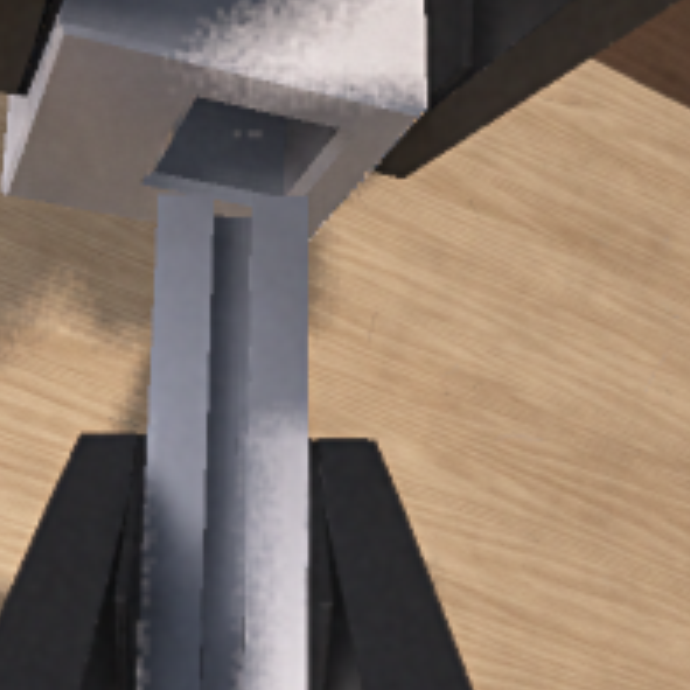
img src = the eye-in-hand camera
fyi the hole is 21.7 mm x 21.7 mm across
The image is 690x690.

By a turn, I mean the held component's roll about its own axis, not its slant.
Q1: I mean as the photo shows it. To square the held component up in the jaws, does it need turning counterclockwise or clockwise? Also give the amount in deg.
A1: clockwise, 0.1°
